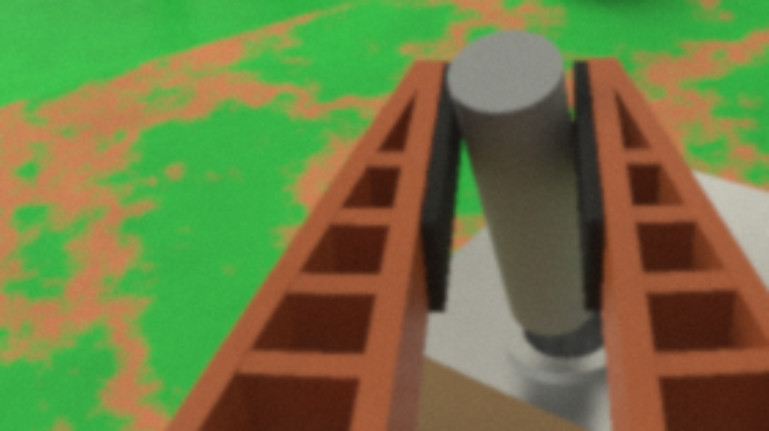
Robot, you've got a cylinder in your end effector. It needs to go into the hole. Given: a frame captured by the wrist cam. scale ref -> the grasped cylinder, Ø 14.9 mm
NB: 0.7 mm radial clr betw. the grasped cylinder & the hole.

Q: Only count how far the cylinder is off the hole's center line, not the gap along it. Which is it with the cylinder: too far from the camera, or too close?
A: Too close to the camera, 3.6 mm.

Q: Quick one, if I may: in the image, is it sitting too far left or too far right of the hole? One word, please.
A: left

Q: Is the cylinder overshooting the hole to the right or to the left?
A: left

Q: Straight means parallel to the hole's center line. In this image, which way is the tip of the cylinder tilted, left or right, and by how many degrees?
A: Right, 4 degrees

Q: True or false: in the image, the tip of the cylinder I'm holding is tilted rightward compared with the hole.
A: True

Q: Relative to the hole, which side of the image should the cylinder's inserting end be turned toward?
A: Left

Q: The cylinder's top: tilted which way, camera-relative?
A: Toward the camera.

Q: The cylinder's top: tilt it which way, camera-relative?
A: Away from the camera.

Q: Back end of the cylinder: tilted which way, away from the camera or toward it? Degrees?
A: Toward the camera, 15°
